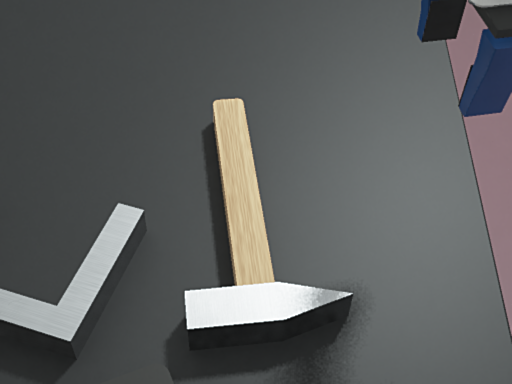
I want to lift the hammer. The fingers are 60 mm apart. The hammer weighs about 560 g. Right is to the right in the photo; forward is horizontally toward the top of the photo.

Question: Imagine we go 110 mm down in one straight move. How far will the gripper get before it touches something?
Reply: All the way
